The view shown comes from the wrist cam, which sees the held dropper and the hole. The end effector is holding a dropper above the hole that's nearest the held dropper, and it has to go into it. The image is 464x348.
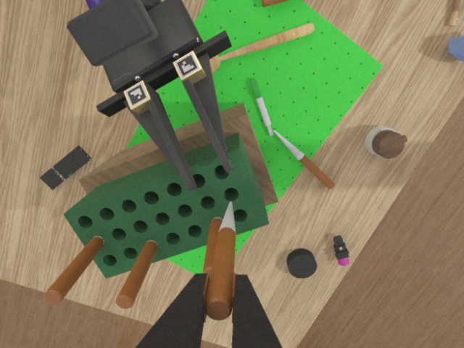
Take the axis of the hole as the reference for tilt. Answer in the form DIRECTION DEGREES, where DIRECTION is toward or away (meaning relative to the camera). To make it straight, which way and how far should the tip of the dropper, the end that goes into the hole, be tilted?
toward 4

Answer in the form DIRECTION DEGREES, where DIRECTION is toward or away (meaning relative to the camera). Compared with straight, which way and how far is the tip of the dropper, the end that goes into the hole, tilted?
away 4

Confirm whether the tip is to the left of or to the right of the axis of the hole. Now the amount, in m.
0.000 m

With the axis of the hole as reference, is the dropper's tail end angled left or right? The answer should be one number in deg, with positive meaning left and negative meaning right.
2

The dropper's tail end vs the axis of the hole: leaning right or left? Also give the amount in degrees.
left, 2°

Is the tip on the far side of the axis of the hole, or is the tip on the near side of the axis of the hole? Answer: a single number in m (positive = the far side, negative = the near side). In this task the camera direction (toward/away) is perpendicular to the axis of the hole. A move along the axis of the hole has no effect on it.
0.006

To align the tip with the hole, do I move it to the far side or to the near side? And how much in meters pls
near side, 0.006 m

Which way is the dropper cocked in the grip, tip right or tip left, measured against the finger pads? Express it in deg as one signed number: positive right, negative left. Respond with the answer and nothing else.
0

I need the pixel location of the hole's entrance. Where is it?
(231, 194)

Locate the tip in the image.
(230, 202)

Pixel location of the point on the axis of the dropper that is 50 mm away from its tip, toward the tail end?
(227, 232)

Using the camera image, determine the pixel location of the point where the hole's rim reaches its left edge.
(223, 194)

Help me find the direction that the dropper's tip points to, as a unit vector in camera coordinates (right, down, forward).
[0.03, -0.28, 0.96]

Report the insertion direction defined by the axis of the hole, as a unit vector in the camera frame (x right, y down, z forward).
[0.00, -0.34, 0.94]

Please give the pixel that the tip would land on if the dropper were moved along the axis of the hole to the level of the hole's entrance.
(230, 201)

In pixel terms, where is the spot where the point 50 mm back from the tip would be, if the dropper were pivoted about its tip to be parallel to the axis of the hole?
(229, 237)
